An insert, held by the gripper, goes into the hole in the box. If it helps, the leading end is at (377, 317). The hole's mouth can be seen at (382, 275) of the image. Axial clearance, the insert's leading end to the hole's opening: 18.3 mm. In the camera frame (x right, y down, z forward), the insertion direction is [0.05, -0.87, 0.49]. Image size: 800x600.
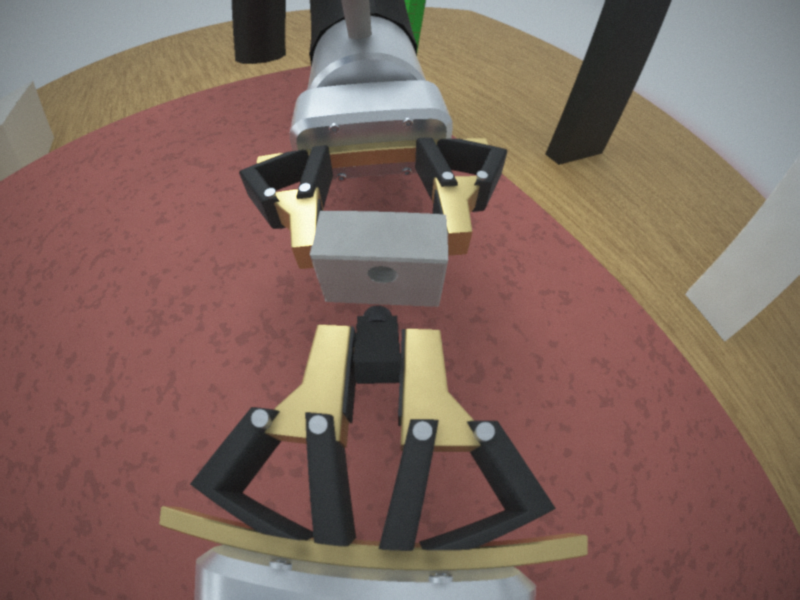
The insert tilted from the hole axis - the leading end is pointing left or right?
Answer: Left
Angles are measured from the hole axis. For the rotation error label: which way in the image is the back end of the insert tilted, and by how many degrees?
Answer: Right, 2°
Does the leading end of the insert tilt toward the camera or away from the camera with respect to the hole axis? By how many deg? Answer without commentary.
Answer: Away, 30°
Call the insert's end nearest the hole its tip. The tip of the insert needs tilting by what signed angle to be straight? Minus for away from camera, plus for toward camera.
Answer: +30°
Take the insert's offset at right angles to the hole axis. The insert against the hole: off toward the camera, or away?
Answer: toward the camera
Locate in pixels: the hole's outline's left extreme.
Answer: (367, 273)
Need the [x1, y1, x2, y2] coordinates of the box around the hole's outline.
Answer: [367, 266, 397, 282]
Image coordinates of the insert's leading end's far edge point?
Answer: (377, 328)
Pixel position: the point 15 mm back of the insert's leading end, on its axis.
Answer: (377, 346)
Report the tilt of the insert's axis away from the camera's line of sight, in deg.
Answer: 33°
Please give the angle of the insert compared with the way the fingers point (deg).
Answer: 30°
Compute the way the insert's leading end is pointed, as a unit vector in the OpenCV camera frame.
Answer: [-0.05, -0.51, 0.86]
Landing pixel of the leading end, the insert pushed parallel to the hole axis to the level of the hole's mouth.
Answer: (381, 269)
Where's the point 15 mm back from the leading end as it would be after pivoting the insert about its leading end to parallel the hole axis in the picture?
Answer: (374, 362)
